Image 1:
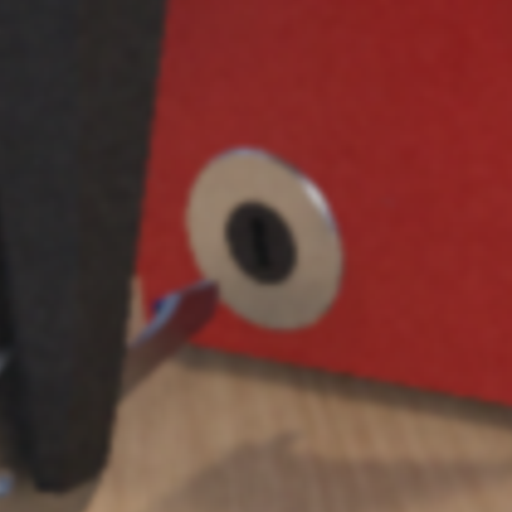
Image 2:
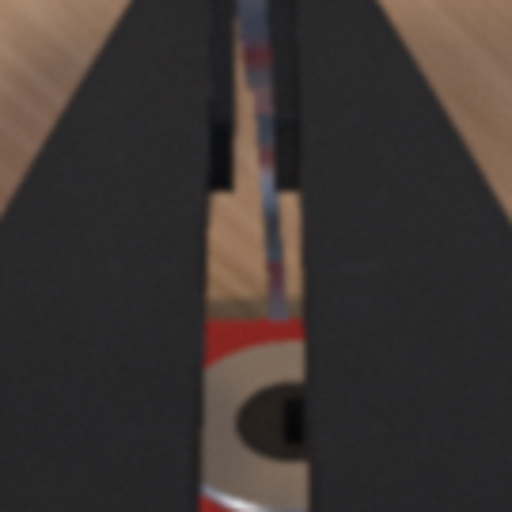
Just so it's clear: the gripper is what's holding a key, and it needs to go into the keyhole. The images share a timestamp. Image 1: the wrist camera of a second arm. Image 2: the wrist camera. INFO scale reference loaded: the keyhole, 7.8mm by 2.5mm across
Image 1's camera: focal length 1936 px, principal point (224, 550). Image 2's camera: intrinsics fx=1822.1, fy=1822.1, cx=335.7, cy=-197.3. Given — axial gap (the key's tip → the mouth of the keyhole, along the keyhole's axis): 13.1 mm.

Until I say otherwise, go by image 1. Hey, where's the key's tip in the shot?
(214, 286)
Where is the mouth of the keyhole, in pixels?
(260, 243)
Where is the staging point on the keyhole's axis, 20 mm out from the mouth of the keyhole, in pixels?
(174, 292)
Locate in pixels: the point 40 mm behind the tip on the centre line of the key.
(41, 437)
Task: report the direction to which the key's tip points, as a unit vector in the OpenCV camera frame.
[0.55, -0.58, 0.60]
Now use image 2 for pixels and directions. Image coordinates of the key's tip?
(279, 315)
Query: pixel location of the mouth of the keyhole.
(294, 420)
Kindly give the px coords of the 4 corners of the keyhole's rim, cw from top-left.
(282, 397), (304, 396), (306, 445), (283, 446)
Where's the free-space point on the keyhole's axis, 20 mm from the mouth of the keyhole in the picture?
(290, 271)
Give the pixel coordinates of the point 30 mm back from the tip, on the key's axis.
(260, 59)
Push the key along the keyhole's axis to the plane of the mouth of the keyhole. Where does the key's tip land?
(281, 412)
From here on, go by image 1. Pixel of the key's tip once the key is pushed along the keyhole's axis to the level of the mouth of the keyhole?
(269, 254)
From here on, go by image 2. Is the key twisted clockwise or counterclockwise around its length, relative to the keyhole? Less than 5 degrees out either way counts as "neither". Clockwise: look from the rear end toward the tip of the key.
neither
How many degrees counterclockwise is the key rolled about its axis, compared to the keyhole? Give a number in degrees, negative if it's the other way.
0
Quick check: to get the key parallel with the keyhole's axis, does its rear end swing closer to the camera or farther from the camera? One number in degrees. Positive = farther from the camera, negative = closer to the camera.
-8
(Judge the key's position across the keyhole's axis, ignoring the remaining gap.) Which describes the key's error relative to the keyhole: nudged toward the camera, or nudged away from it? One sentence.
It's nudged away from the camera.
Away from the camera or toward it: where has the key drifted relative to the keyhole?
Away from it
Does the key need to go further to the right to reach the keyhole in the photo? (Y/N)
Y
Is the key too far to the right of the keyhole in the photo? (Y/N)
N
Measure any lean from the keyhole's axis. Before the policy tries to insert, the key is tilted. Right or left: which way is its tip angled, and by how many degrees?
Right, 3 degrees
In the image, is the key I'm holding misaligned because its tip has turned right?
Yes
